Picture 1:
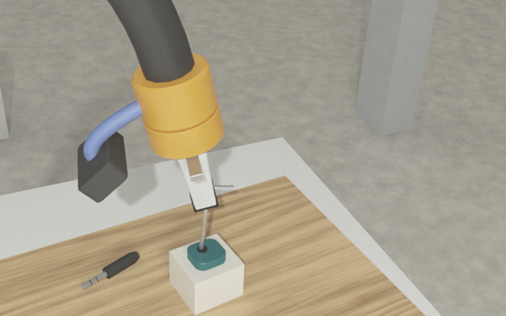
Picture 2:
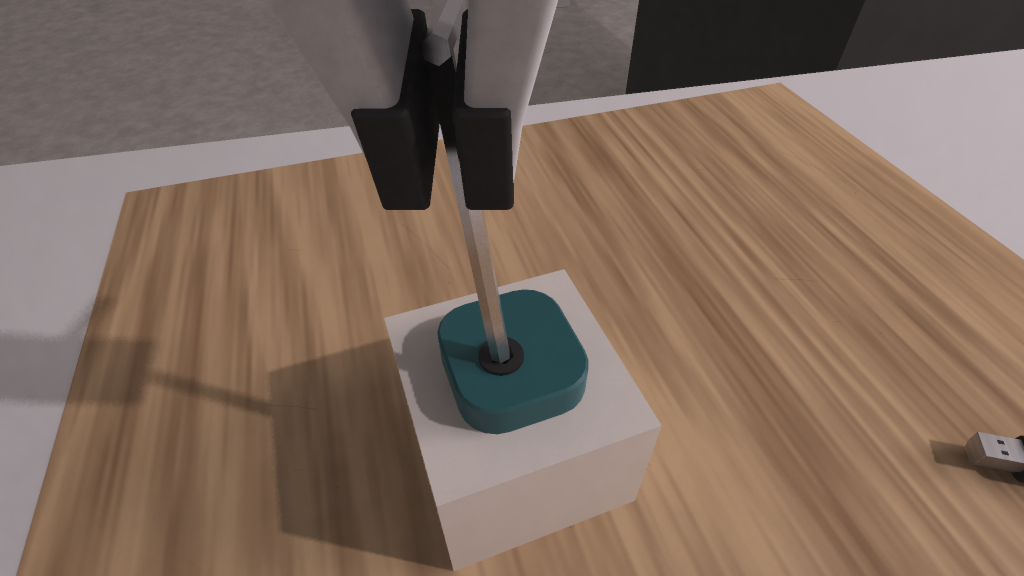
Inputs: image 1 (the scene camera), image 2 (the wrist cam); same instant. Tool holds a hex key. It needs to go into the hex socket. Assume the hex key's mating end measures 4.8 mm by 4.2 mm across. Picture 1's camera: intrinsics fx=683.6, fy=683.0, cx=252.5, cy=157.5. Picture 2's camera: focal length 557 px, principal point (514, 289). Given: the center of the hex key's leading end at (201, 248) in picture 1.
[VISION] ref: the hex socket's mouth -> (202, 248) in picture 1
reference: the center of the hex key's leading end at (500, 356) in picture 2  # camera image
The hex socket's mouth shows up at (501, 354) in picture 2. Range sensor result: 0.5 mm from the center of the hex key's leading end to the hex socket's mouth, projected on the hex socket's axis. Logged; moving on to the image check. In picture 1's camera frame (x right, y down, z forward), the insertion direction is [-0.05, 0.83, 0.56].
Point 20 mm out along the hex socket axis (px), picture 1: (202, 233)
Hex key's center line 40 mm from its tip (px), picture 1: (205, 214)
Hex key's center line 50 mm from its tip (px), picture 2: (462, 164)
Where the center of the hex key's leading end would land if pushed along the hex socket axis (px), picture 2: (500, 357)
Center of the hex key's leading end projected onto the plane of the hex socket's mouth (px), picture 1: (201, 248)

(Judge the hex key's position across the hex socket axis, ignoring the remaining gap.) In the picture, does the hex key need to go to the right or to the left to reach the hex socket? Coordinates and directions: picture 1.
It needs to go to the right.

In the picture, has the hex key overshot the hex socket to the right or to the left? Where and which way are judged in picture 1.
It has overshot to the left.

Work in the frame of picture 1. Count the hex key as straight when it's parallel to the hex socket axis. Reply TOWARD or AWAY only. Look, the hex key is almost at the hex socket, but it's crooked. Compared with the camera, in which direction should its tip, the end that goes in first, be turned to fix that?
AWAY

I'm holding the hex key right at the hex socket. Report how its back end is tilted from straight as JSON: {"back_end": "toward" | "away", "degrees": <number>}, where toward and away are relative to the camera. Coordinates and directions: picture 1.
{"back_end": "away", "degrees": 7.6}

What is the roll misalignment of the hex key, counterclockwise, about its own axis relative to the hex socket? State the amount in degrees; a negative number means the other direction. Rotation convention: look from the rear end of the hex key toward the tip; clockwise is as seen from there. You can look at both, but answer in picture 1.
-21.4

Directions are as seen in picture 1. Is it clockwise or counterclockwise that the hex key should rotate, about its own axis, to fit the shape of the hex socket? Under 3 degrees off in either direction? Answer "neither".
Counterclockwise

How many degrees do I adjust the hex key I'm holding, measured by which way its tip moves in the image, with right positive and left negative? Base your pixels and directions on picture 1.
5.2°

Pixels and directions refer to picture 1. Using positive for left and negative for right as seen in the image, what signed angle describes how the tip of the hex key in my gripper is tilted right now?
5.2°

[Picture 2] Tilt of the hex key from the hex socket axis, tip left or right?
Right

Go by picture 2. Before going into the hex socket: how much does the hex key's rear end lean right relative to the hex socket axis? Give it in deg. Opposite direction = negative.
-6.3

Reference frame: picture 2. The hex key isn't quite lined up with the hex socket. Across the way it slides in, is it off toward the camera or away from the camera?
toward

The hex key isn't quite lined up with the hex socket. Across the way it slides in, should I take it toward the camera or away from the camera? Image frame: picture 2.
away

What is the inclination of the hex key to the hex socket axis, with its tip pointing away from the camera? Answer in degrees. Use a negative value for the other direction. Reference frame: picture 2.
-6.7

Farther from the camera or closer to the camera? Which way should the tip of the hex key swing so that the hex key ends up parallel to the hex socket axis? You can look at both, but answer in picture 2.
Farther
